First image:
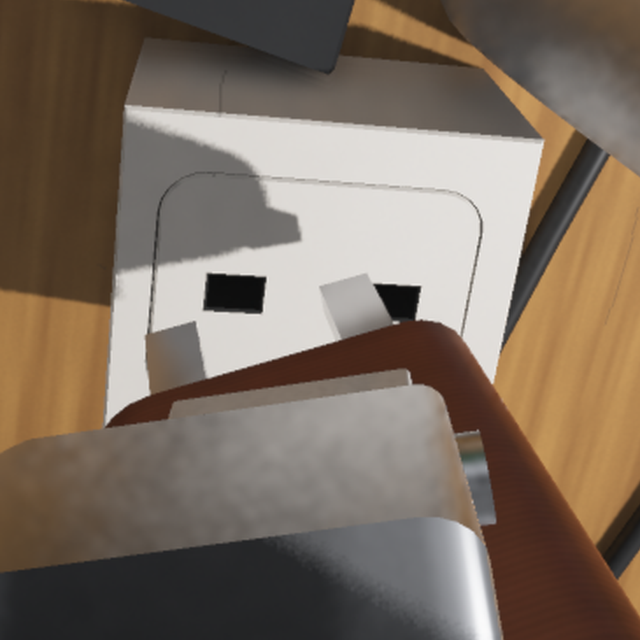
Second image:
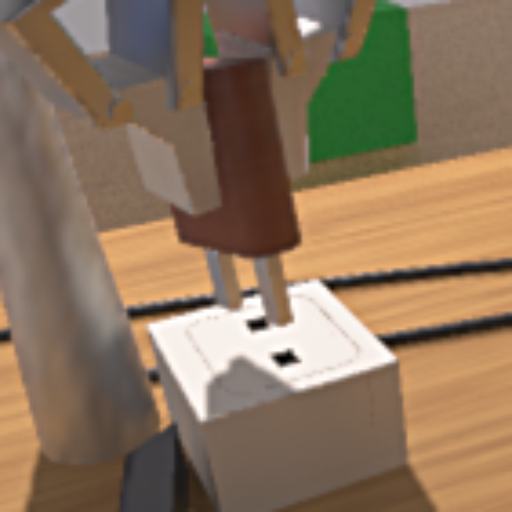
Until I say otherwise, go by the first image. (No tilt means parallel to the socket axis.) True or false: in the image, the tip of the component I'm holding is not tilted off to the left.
False
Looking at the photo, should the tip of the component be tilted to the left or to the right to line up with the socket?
To the right.
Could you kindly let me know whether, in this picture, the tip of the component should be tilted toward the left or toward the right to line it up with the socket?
The tip should be tilted toward the right.
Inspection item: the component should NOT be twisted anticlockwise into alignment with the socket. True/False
True
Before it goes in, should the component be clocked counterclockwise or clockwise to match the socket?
clockwise
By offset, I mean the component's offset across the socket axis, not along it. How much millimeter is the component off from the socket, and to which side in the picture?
7 mm to the left
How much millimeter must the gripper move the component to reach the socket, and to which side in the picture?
7 mm to the right
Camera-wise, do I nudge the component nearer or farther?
farther
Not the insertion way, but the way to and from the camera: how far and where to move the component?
7 mm farther from the camera
